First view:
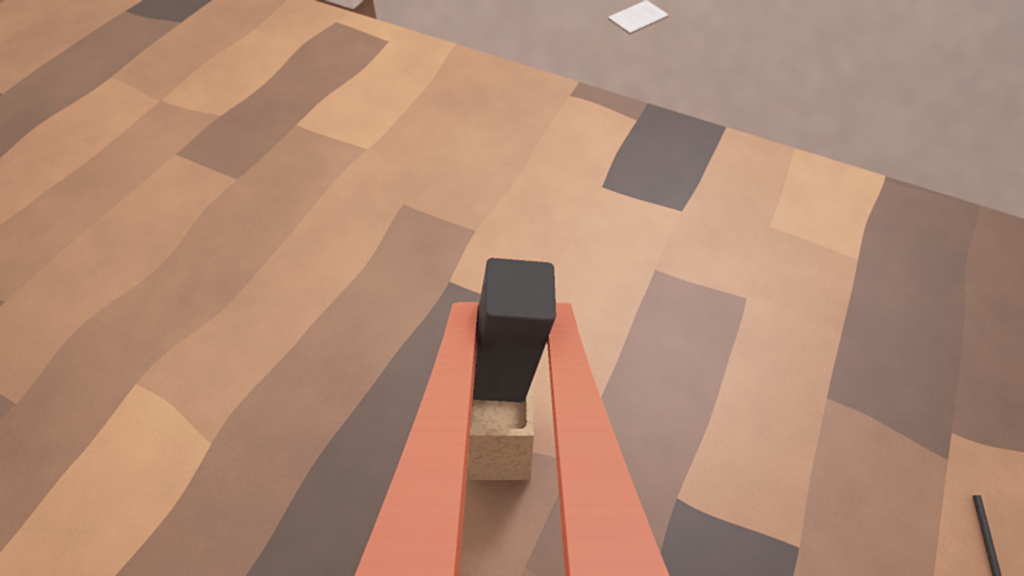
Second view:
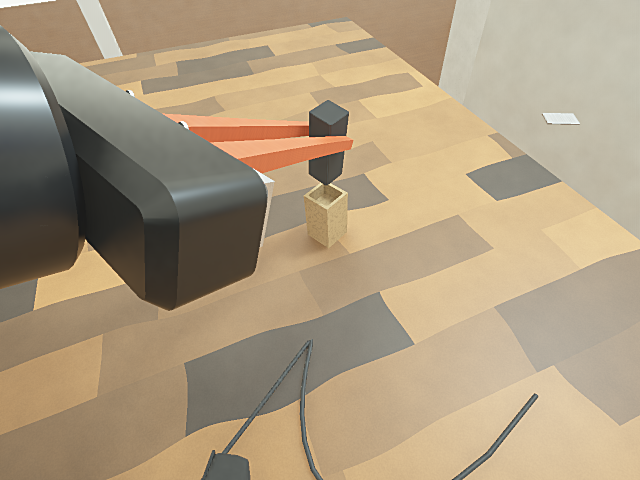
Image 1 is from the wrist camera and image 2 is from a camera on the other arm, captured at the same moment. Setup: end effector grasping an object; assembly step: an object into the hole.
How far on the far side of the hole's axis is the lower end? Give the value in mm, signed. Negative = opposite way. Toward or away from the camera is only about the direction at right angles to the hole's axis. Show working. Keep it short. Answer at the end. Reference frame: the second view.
The second view: lower end at (325,173), hole at (325,194)
The first view: lower end at (497,375), hole at (498,403)
Let g be the gap along the axis, d the offset away from the second view's camera, and s the offset to the right in the second view
s ≈ 0.3 mm
In the second view it looks 13.1 mm out along the axis: 0.75 g + 0.67 d = 13.1
In the first view it looks 0.1 mm across the axis (right is positive): -0.65 d + 0.76 s = 0.1
Solving: g = 17.3 mm, d = 0.2 mm
Answer: 0.2
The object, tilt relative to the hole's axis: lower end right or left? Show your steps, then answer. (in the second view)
Lower end at (325,173)
30 mm back along its center line: (327,136)
If it were straight, that would be at (323,132)
The difference has a component of 3.9 px right
At about 1.73 px/mm, that's 3.9 / 1.73 = 2.3 mm
Its tail end leans asin(2.3 / 30) = 4° that way, so its lower end points left
Answer: left
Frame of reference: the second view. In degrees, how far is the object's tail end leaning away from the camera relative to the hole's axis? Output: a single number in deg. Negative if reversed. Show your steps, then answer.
Lower end at (325,173)
30 mm back along its center line: (327,136)
If it were straight, that would be at (323,132)
The difference has a component of 3.3 px toward the camera
At about 0.97 px/mm, that's 3.3 / 0.97 = 3.4 mm
Its tail end leans asin(3.4 / 30) = 7° that way, so its lower end points away from the camera
Answer: -7
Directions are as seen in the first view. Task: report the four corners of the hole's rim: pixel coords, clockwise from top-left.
(471,378), (526,378), (526,429), (469,429)
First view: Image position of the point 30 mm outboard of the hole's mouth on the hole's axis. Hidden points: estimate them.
(496,355)
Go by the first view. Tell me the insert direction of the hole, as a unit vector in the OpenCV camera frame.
[0.00, 0.58, 0.82]
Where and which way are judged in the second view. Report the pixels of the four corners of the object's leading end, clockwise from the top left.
(307,173), (324,161), (343,173), (326,186)
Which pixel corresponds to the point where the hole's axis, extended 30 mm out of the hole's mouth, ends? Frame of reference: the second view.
(324,157)
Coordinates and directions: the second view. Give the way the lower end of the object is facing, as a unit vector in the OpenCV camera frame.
[-0.05, 0.56, 0.82]
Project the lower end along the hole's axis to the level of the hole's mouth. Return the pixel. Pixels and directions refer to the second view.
(326,193)
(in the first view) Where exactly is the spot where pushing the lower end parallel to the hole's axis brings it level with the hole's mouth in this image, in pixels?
(498,401)
